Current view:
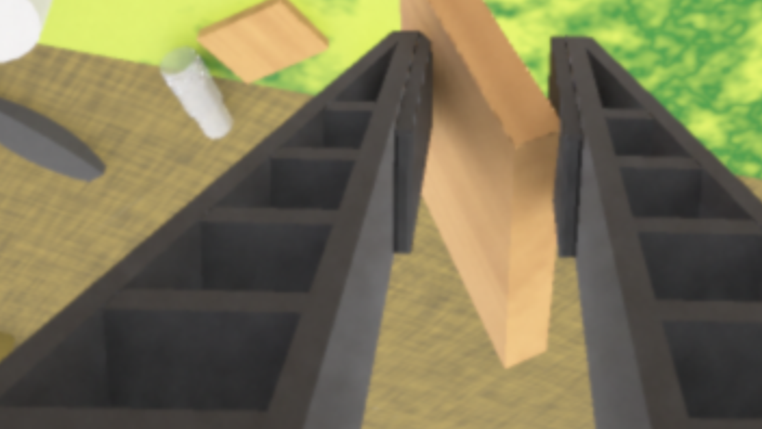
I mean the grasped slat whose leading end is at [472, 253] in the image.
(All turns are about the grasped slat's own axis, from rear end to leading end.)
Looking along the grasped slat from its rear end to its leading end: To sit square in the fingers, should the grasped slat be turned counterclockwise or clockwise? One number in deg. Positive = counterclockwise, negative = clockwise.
-25.6
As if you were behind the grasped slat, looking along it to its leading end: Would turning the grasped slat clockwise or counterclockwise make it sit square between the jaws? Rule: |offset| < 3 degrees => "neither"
clockwise
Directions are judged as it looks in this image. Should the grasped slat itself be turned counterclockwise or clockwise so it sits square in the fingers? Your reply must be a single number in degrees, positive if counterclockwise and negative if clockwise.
-25.6
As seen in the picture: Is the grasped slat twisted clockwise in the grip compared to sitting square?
no
